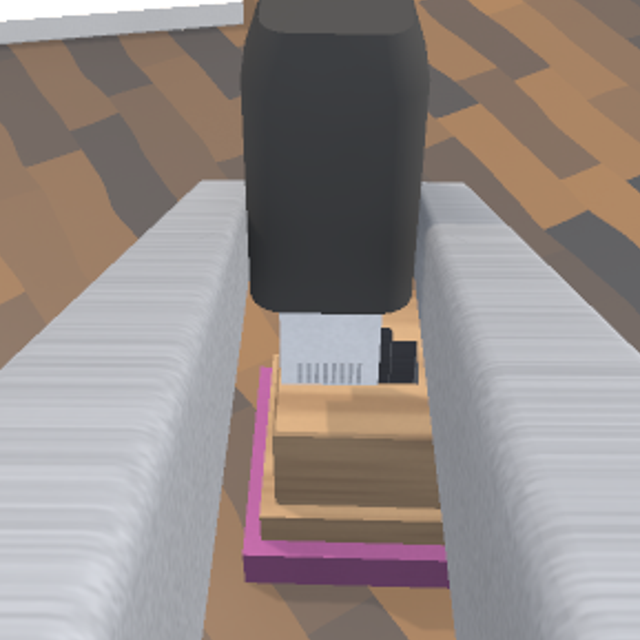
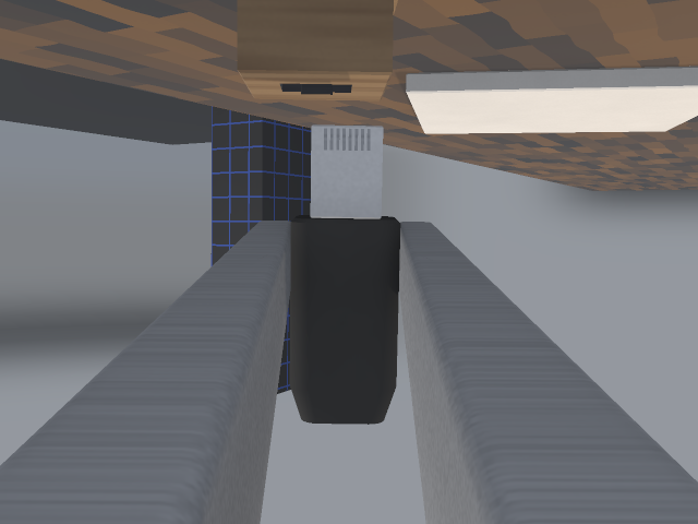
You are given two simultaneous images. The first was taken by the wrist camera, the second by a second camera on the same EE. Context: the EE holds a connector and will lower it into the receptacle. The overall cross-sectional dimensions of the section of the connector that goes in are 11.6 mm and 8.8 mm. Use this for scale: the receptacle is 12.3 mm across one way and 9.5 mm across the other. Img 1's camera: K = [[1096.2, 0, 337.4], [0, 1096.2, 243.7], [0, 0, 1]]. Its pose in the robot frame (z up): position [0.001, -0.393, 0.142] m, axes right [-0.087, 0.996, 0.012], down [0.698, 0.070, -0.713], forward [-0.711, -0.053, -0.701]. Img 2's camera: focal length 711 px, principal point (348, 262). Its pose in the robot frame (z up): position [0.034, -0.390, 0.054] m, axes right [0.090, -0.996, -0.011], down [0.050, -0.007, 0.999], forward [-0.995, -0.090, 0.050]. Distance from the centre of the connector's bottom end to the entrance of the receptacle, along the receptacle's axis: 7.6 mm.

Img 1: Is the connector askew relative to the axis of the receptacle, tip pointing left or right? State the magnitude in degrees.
0 degrees
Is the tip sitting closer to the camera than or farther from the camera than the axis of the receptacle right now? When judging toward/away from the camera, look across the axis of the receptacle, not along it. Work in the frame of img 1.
Closer
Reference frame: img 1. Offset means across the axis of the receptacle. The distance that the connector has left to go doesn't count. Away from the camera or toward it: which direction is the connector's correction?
Away from the camera.
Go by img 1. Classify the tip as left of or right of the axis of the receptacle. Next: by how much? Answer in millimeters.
Left, 5 mm
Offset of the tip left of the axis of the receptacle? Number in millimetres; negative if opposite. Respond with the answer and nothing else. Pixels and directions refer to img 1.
5
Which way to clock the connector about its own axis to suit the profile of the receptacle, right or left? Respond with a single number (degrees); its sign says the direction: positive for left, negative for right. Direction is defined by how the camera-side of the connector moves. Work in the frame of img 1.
1
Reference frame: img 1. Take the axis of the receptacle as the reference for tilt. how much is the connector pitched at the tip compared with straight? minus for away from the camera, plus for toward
+4°
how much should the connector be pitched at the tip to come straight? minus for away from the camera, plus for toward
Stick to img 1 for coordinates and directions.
-4°
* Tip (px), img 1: (329, 366)
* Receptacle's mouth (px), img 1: (371, 361)
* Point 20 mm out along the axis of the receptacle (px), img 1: (376, 254)
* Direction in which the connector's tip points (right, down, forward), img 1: [-0.02, 0.76, 0.65]
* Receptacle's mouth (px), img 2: (316, 88)
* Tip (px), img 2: (347, 126)
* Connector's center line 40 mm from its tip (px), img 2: (343, 362)
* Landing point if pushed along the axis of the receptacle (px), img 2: (347, 80)
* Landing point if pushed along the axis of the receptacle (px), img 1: (329, 404)
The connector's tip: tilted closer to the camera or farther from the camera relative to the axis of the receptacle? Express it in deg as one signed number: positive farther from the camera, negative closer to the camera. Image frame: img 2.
-4
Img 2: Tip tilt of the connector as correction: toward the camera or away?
As correction, the tip should be tilted 4° away from the camera.
